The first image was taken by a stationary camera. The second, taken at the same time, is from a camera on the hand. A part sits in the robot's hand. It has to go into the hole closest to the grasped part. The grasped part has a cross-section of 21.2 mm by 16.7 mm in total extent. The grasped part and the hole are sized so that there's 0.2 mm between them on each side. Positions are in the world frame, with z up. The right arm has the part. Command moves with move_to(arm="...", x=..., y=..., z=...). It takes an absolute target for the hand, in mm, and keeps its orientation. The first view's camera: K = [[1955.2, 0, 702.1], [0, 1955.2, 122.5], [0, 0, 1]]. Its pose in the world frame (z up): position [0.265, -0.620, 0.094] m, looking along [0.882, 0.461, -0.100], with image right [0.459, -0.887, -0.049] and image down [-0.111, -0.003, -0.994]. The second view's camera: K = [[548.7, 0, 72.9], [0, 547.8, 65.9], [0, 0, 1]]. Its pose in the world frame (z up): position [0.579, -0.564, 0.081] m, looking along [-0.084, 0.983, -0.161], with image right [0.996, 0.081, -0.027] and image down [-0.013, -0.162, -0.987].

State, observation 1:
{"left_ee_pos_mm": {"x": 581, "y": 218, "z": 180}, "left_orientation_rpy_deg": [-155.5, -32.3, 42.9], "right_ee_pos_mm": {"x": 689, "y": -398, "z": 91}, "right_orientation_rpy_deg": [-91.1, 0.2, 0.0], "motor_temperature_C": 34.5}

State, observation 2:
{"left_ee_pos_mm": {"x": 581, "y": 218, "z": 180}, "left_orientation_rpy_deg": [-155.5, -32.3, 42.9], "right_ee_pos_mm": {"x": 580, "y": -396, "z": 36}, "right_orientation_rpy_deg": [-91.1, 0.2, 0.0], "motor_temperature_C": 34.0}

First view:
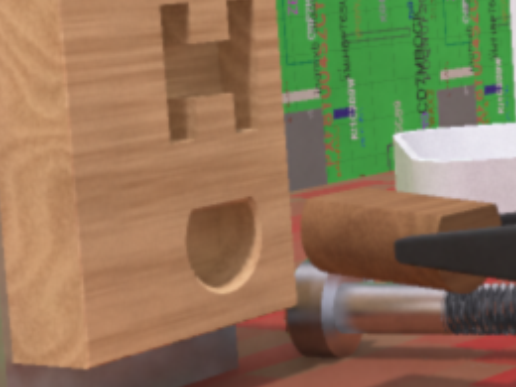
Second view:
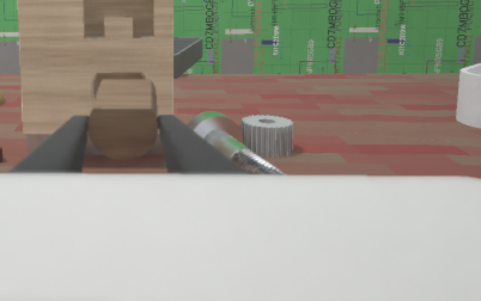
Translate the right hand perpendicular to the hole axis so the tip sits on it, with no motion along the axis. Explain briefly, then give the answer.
Now at {"x": 580, "y": -396, "z": 36}
Move by {"x": -3, "y": 0, "z": -3}
x: 580 - 3 = 577
y: -396 + 0 = -396
z: 36 - 3 = 33
So: move_to(arm="right", x=577, y=-396, z=33)
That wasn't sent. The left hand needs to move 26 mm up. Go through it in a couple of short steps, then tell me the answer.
Now at {"x": 581, "y": 218, "z": 180}
Move by {"x": 0, "y": 0, "z": 26}
x: 581 + 0 = 581
y: 218 + 0 = 218
z: 180 + 26 = 206
So: move_to(arm="left", x=581, y=218, z=206)
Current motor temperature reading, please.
34.0 C
